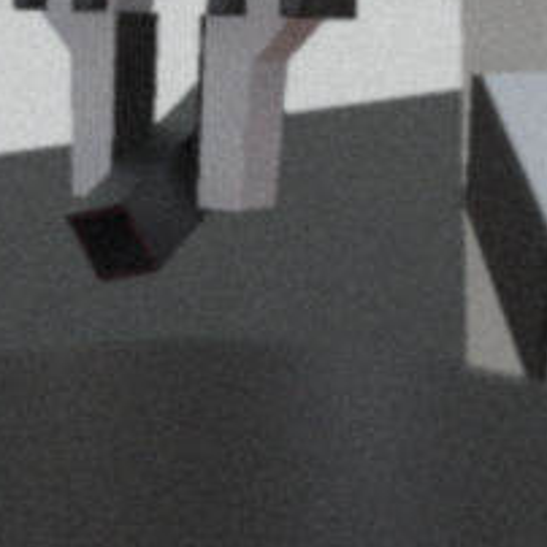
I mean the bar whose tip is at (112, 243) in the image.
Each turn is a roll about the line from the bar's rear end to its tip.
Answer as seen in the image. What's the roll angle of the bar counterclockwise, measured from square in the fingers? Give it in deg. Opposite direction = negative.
16
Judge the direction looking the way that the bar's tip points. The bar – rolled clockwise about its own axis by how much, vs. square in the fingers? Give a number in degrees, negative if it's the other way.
16
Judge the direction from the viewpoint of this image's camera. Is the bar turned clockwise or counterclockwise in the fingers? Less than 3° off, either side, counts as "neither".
Counterclockwise
